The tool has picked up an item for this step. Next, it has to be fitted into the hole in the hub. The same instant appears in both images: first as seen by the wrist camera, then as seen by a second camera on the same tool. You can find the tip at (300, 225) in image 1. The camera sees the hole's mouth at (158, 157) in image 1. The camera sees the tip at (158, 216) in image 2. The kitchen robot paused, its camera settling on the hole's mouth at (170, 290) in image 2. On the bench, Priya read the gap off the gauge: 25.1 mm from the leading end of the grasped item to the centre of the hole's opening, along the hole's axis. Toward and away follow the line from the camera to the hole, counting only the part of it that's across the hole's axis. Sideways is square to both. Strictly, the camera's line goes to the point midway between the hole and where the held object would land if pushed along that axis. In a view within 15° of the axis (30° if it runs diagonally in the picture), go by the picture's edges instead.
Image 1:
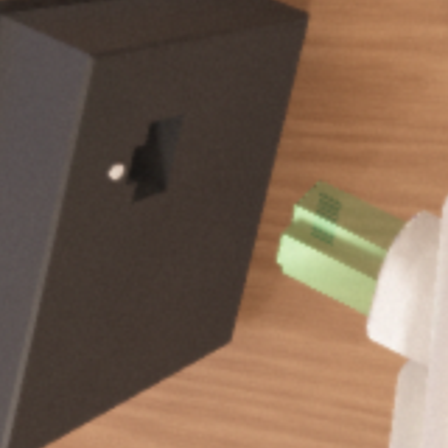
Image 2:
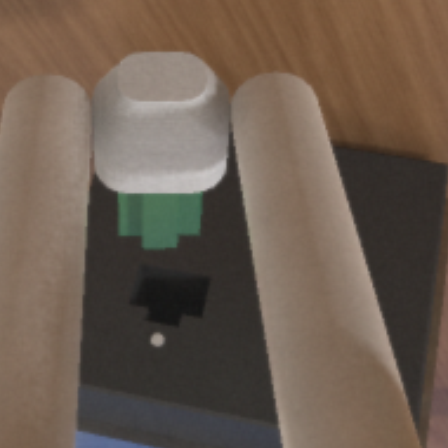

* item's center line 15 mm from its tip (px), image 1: (394, 272)
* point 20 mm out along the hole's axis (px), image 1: (267, 209)
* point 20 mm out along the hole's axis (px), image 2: (157, 237)
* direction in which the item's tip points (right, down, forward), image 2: [-0.02, 0.66, 0.76]
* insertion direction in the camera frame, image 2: [0.09, 0.57, 0.82]
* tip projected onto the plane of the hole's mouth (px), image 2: (174, 285)
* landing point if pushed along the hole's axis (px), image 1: (162, 159)
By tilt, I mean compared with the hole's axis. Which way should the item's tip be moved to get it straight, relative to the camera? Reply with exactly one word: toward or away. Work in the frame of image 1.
away
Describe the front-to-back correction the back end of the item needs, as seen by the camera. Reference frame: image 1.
Leaning toward the camera
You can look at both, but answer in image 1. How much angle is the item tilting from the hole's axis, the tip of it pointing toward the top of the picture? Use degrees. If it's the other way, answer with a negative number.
1
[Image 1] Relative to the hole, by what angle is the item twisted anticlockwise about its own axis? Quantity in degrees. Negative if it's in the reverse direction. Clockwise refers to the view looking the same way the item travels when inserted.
15
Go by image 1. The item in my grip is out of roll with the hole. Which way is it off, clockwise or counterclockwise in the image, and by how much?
Counterclockwise, by 15°.
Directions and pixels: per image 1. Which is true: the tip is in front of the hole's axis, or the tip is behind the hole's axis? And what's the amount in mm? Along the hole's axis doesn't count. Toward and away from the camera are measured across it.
1 mm behind
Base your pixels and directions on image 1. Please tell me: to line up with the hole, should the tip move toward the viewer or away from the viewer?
toward
